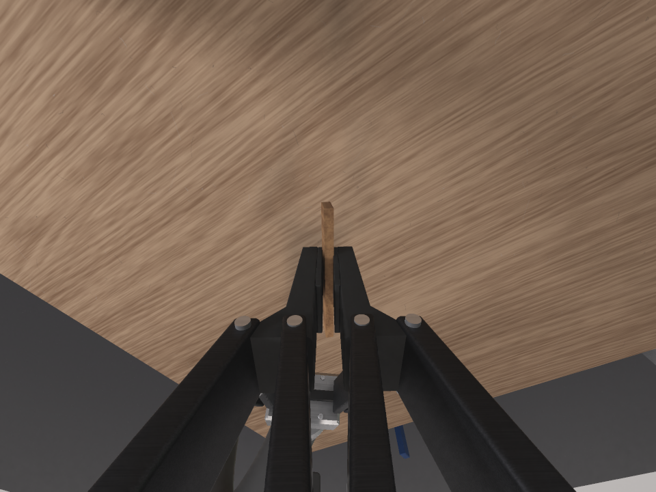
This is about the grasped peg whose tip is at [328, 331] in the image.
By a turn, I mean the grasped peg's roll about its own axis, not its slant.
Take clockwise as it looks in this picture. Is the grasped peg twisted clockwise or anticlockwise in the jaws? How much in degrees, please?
9.1° anticlockwise

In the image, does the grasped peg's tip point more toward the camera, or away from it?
Away

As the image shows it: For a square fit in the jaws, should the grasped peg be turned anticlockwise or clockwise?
Clockwise

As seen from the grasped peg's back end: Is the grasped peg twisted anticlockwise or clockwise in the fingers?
Anticlockwise
